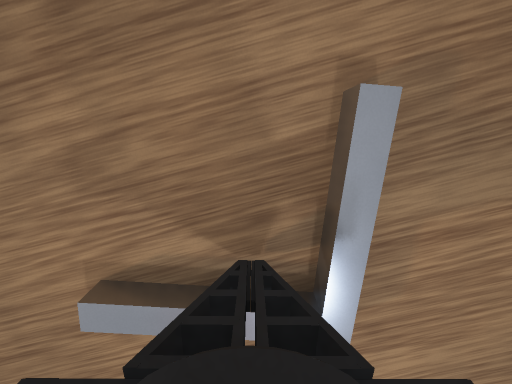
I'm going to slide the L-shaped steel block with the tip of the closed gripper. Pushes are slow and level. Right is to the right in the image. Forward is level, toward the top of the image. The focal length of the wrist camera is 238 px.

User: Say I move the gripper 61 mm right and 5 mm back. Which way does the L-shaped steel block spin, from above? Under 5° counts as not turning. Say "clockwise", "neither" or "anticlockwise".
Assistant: neither

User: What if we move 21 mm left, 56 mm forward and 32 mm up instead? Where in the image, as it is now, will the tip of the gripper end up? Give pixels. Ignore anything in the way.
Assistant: [179, 157]

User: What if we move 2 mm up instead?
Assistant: [251, 267]

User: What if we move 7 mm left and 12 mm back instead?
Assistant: [236, 285]
